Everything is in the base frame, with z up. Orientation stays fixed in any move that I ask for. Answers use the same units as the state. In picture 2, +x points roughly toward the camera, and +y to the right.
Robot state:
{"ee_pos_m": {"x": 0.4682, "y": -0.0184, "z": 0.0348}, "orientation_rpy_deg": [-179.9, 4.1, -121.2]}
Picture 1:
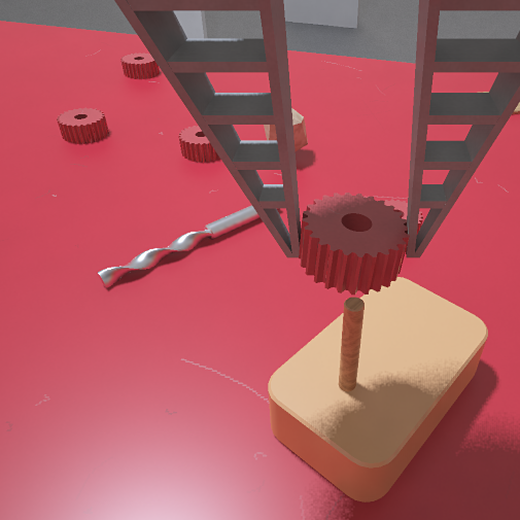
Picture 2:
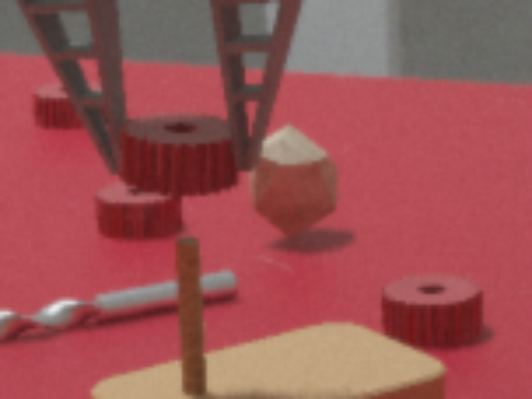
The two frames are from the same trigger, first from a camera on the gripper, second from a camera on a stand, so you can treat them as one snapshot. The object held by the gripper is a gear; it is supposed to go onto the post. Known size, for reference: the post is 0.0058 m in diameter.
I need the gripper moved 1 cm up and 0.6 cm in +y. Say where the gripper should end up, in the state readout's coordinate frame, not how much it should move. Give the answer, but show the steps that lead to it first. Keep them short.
Now at {"x": 0.4682, "y": -0.0184, "z": 0.0348}
Move by {"x": 0.0000, "y": 0.0060, "z": 0.0100}
x: 0.4682 + 0.0000 = 0.4682
y: -0.0184 + 0.0060 = -0.0124
z: 0.0348 + 0.0100 = 0.0448
=> {"x": 0.4682, "y": -0.0124, "z": 0.0448}
